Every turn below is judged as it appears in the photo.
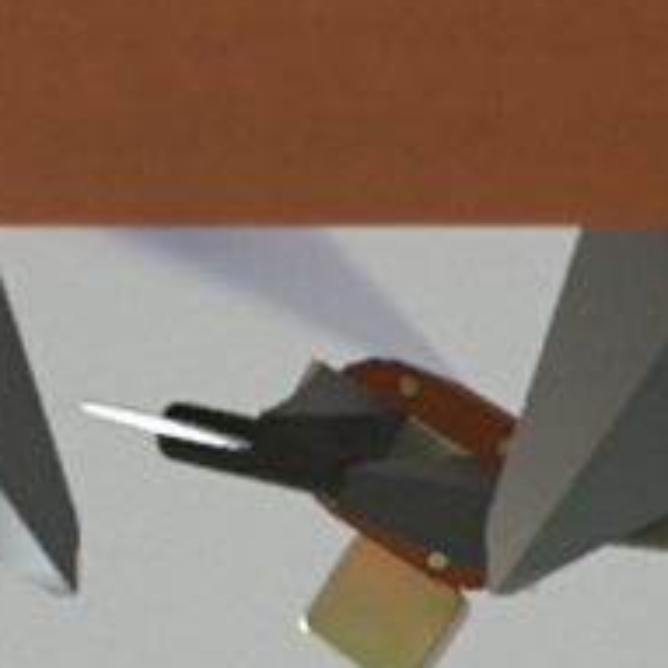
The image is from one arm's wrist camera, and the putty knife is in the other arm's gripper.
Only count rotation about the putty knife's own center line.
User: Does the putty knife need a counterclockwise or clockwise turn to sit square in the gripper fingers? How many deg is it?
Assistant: Clockwise, 19 deg
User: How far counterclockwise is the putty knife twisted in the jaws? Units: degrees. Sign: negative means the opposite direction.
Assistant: 19
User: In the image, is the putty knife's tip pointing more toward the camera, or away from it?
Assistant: Toward
